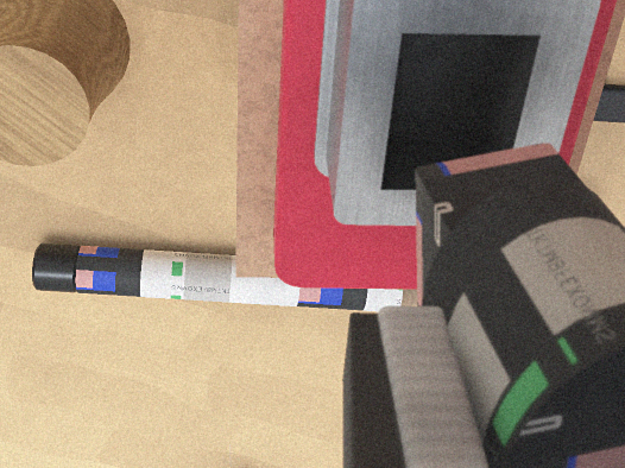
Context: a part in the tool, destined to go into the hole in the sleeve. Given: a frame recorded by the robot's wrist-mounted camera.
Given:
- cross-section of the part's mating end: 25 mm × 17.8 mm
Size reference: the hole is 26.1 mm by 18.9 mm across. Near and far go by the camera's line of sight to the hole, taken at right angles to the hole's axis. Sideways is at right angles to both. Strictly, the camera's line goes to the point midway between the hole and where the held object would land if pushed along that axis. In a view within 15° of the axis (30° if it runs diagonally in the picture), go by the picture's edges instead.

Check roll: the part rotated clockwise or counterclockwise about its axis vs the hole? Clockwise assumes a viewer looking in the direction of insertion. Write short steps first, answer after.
Across its leading end, its midline runs from x=416, y=237 to x=535, y=213
Matched to the hole, that would run from x=417, y=230 to x=534, y=221
So it's rolled about 9° counterclockwise
=> counterclockwise
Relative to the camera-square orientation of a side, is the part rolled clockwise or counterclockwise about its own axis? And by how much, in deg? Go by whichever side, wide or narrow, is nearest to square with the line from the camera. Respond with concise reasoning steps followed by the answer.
Across its leading end, its midline runs from x=416, y=237 to x=535, y=213
Square to the camera, that would run from x=422, y=255 to x=532, y=194
So it's rolled about 24° clockwise
=> clockwise, 24 deg
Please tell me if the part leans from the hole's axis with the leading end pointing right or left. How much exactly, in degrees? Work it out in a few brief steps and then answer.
Leading end at x=476, y=225
30 mm back along its center line: x=578, y=394
If it were straight, that would be at x=539, y=395
The difference has a component of 36.7 px right
At about 9.57 px/mm, that's 36.7 / 9.57 = 3.8 mm
Its tail end leans asin(3.8 / 30) = 7° that way, so its leading end points left
=> left, 7 deg
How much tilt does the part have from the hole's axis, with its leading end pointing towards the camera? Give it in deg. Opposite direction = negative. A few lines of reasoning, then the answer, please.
Leading end at x=476, y=225
30 mm back along its center line: x=578, y=394
If it were straight, that would be at x=539, y=395
The difference has a component of 11.5 px away from the camera
At about 5.99 px/mm, that's 11.5 / 5.99 = 1.9 mm
Its tail end leans asin(1.9 / 30) = 4° that way, so its leading end points towards the camera
=> 4
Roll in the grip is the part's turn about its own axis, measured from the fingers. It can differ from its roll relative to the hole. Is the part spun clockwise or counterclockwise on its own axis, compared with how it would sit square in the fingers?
counterclockwise
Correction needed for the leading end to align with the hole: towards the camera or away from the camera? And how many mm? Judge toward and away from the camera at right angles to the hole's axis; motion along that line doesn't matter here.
towards, 9.5 mm
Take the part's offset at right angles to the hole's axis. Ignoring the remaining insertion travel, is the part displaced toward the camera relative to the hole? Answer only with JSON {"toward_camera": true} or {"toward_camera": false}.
{"toward_camera": false}
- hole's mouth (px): x=455, y=117
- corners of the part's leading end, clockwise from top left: x=415, y=167, x=542, y=142, x=529, y=276, x=417, y=299
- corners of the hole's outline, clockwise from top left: x=401, y=33, x=540, y=35, x=503, y=191, x=380, y=189
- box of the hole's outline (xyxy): [380, 33, 540, 191]
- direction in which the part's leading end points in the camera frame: [-0.14, -0.57, 0.81]
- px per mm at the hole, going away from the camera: 5.8
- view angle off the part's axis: 45 deg
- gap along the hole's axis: 13.0 mm
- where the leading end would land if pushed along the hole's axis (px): x=457, y=173
